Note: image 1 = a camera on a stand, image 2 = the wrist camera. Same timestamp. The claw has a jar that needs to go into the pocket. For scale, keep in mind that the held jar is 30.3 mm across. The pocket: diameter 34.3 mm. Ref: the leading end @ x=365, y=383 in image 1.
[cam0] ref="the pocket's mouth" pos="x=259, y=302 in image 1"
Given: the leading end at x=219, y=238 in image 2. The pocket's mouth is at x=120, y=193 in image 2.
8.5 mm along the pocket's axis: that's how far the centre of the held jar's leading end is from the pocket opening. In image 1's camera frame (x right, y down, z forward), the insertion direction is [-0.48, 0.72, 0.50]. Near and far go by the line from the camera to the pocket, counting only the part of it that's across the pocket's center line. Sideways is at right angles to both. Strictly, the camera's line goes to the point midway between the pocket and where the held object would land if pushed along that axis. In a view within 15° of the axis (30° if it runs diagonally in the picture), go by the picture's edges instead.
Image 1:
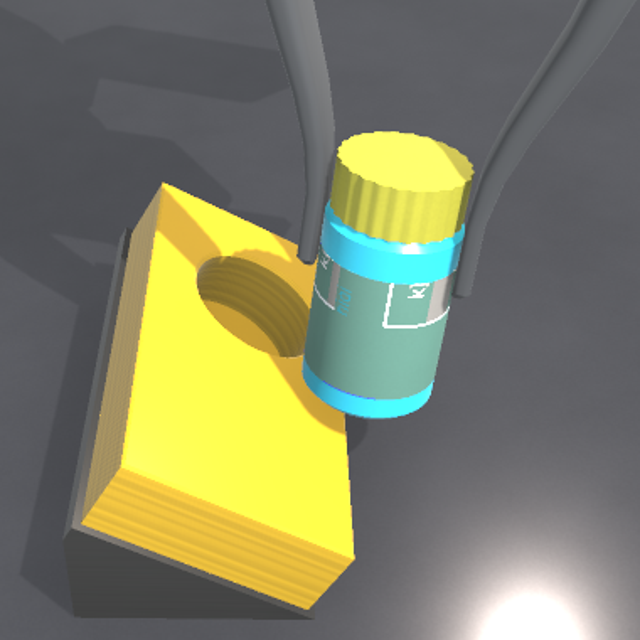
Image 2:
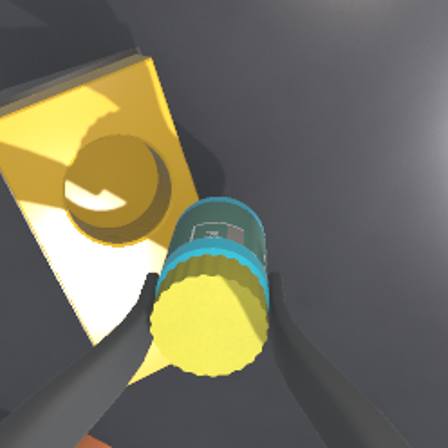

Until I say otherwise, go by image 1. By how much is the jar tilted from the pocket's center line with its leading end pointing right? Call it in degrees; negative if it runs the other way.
24
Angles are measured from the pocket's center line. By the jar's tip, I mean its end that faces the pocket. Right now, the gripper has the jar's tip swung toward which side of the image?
Right
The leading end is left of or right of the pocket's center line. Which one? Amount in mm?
31.9 mm right
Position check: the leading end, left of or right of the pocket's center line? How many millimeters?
31.9 mm right
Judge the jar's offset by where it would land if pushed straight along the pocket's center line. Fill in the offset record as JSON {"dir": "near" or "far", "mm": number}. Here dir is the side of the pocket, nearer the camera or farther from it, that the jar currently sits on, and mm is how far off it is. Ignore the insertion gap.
{"dir": "near", "mm": 12.8}
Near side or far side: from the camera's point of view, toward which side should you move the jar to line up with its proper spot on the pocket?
Far side
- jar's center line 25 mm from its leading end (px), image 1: x=381, y=292
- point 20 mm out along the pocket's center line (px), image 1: x=300, y=245
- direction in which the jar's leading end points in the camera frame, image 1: [-0.10, 0.88, 0.47]
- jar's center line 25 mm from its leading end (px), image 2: x=215, y=270
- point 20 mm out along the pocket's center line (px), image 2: x=135, y=211
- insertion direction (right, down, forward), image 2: [-0.35, -0.44, 0.83]
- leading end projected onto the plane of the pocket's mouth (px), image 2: x=210, y=230
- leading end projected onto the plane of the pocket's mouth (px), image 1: x=346, y=407
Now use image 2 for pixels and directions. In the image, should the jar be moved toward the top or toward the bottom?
Top
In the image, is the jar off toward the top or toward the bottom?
Bottom
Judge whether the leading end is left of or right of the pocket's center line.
right
